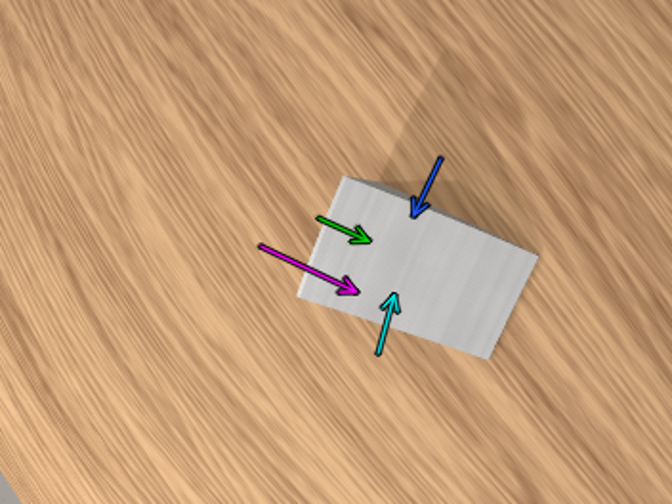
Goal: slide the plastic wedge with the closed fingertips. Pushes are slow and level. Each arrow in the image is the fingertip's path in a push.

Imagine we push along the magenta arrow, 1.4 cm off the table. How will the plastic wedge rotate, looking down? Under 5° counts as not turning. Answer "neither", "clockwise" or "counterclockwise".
counterclockwise
